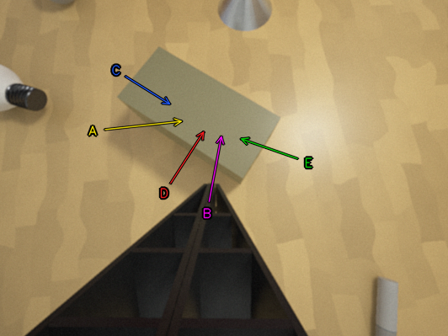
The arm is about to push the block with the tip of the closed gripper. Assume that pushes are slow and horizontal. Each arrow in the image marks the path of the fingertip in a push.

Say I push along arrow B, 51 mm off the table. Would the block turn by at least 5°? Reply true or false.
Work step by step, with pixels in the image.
The push goes from [209, 201] to [221, 136].
In the image, it goes mostly up.
The center of mass is at [202, 120]. Projected to the push's height, it's at [200, 114].
The push's line passes right of the center of mass.
Pushing up, right of the center of mass, turns it counterclockwise.
Answer: true
